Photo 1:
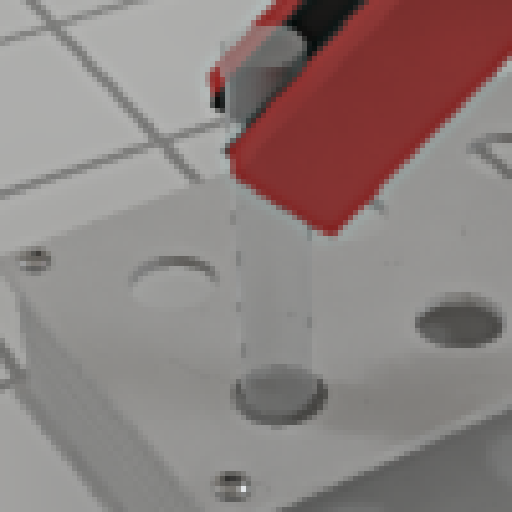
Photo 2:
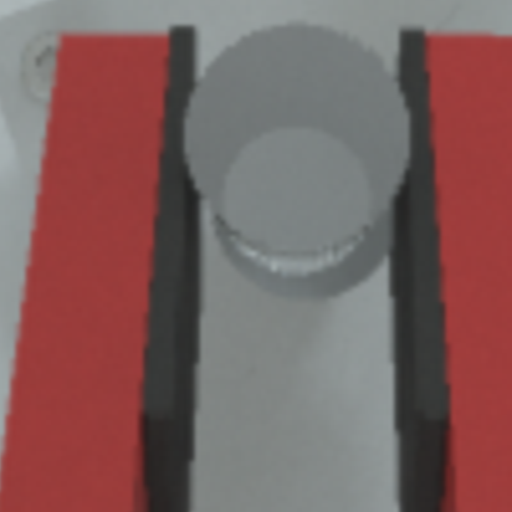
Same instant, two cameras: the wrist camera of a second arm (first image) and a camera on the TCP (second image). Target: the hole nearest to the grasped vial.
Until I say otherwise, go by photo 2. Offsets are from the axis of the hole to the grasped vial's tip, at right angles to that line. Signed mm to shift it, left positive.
-0.8 mm
